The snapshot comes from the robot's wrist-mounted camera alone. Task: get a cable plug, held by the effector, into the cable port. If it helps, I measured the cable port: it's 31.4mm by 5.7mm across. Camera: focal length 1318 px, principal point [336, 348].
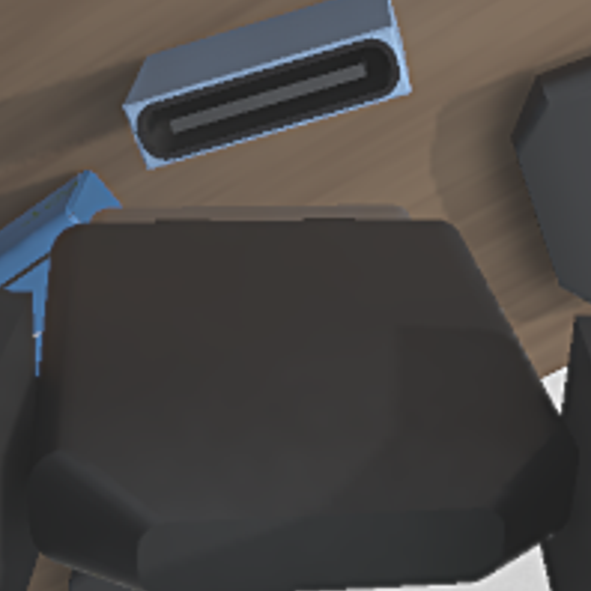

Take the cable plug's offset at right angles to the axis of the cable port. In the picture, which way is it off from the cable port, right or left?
right
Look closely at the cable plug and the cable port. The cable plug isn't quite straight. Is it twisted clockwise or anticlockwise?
clockwise
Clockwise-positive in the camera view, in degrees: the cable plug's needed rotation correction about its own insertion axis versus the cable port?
-20°
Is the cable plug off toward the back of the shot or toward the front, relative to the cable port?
Toward the back
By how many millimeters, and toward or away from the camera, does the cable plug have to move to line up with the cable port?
1.0 mm toward the camera.
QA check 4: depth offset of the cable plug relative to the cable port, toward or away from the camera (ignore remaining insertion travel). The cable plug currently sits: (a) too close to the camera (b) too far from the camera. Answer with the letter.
b
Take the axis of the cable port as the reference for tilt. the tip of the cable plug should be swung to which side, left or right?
right
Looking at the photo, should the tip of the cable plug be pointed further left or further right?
It should be pointed further right.
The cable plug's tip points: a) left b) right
a
